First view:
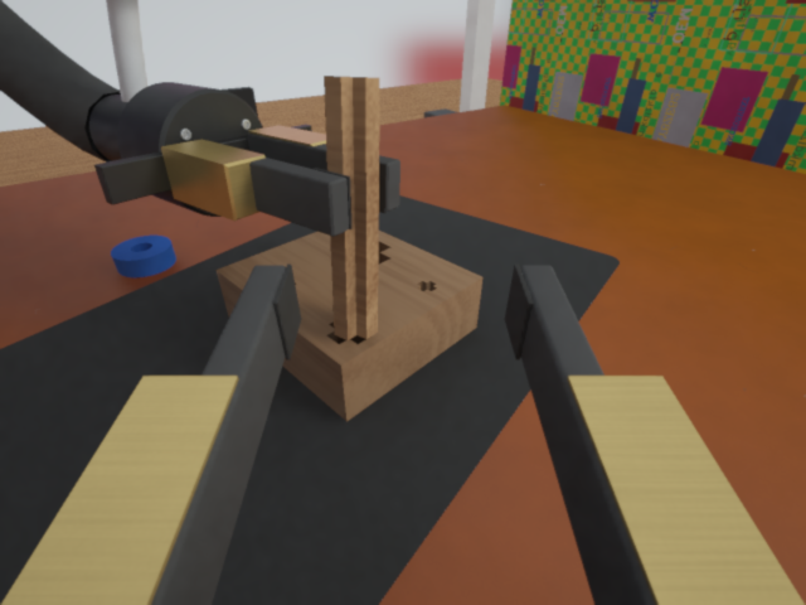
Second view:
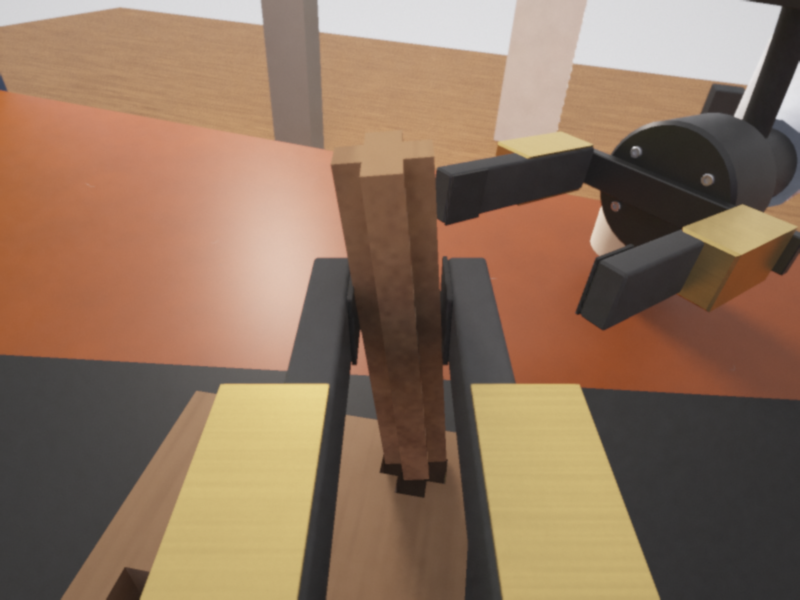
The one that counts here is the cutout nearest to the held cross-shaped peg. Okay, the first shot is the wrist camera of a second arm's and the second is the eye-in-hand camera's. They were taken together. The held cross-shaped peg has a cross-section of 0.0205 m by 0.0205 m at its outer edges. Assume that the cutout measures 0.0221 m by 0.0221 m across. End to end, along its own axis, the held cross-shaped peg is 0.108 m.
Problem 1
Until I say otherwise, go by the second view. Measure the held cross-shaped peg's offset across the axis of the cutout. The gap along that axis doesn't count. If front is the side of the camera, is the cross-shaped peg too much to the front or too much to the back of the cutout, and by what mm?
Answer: Too much to the back, 4 mm.
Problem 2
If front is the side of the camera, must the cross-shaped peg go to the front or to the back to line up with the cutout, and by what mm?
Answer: To the front, 4 mm.
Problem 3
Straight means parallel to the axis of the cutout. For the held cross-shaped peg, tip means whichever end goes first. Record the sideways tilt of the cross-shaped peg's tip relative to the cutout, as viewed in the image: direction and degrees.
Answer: Right, 7°
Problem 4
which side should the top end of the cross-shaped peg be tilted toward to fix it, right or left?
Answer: right
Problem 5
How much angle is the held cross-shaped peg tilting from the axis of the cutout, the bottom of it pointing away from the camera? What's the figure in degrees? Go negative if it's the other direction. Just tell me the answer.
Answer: 4
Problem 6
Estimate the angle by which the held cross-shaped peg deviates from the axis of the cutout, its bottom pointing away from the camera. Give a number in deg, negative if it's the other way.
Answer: 4
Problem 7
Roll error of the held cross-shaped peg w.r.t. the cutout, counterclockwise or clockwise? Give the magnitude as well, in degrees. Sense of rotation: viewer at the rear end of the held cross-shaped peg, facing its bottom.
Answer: counterclockwise, 9 degrees
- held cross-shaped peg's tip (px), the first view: [355, 328]
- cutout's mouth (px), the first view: [350, 329]
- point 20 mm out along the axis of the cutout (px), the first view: [347, 295]
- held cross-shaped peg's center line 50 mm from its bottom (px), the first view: [353, 227]
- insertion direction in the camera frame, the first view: [-0.01, 0.82, 0.57]
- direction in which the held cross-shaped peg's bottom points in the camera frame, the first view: [-0.03, 0.89, 0.45]
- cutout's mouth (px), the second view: [414, 466]
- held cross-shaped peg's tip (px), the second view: [415, 451]
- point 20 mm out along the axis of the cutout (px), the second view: [418, 427]
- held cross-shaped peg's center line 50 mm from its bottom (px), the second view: [404, 350]
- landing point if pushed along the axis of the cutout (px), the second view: [415, 456]
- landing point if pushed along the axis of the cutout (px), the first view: [355, 333]
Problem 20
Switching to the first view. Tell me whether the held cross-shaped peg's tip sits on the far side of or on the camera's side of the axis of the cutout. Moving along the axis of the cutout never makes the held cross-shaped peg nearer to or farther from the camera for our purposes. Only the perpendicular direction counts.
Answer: camera's side
